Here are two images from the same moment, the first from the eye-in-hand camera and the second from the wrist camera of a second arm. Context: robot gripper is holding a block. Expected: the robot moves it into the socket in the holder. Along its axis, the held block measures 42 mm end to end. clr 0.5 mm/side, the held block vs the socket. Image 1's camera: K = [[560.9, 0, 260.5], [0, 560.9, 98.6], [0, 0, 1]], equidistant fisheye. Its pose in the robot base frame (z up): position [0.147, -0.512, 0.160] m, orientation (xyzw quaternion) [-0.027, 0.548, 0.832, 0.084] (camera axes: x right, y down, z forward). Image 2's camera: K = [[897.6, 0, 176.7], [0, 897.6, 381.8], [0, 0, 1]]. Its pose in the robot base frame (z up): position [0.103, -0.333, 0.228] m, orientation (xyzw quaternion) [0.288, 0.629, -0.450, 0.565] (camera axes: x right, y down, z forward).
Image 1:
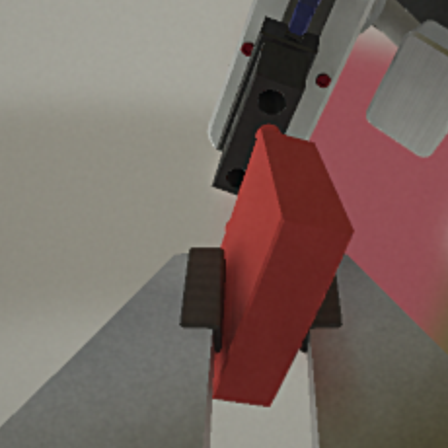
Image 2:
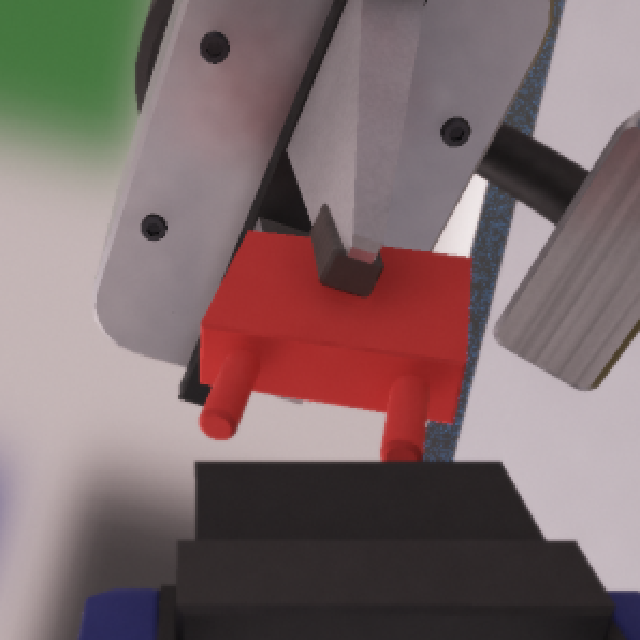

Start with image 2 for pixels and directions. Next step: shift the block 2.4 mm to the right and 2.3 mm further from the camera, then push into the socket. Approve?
No. Tilt the block's rear end 17 degrees to the left and 3 degrees further from the camera, pivoting on its tip. Then make that move, and slide it straight in.
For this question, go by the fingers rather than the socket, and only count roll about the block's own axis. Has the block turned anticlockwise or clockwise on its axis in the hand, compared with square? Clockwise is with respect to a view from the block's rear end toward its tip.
clockwise
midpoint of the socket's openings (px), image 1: (254, 142)
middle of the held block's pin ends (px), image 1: (251, 181)
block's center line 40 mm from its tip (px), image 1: (274, 317)
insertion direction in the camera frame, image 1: [0.13, -0.50, 0.86]
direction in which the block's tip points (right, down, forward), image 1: [-0.09, -0.31, 0.95]
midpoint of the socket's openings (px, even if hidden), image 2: (343, 499)
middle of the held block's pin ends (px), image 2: (306, 443)
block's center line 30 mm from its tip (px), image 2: (343, 310)
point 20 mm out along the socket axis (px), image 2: (318, 405)
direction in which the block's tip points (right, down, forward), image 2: [-0.28, 0.55, -0.78]
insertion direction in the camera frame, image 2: [-0.02, 0.46, -0.89]
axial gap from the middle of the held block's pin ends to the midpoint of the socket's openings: 8.4 mm
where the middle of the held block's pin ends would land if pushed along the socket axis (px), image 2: (315, 486)
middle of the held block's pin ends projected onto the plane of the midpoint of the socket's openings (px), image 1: (257, 156)
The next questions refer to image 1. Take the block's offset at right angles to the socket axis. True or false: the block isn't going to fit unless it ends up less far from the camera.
True
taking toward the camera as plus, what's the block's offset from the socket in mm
-3.1 mm
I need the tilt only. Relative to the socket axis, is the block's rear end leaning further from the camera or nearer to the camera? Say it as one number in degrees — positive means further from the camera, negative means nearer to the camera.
-14
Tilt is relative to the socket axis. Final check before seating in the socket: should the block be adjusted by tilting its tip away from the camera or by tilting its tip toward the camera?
It should be adjusted by tilting its tip 14° toward the camera.
